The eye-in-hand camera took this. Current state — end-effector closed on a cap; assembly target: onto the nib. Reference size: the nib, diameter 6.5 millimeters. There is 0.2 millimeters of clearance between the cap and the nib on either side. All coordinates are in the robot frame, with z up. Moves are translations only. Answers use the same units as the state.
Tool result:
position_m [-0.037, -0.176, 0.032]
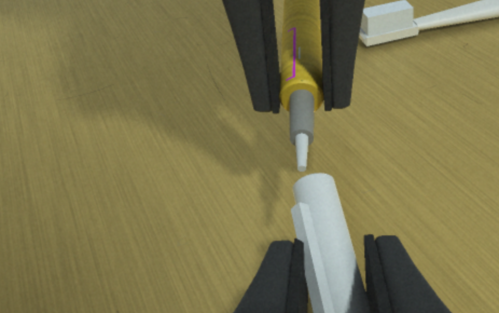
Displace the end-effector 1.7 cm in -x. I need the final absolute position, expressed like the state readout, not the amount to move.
[-0.054, -0.176, 0.032]
